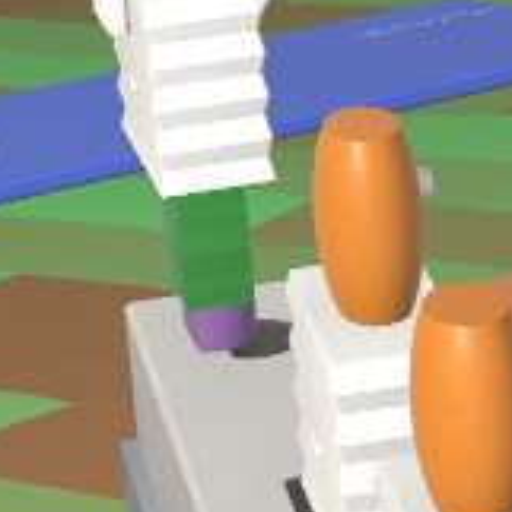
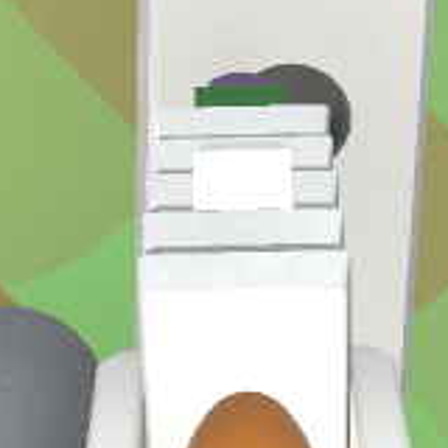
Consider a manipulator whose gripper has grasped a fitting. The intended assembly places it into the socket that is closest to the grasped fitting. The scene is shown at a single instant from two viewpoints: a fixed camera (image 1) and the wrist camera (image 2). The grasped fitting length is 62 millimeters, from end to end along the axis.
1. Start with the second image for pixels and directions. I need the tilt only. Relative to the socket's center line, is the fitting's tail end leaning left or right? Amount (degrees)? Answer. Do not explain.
0 degrees
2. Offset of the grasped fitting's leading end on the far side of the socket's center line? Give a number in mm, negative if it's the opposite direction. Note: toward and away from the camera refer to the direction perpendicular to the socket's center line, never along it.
-0.8
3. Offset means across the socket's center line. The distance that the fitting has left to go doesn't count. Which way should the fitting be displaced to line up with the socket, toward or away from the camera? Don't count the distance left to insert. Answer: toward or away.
away
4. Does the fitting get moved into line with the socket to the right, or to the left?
right
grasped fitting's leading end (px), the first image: (215, 335)
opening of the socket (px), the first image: (256, 338)
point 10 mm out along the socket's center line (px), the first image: (248, 258)
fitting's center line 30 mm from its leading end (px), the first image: (191, 90)
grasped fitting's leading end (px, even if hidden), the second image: (240, 119)
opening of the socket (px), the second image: (290, 119)
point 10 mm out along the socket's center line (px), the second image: (295, 173)
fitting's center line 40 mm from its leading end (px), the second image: (247, 405)
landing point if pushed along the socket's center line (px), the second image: (240, 114)
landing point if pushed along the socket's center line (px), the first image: (215, 342)
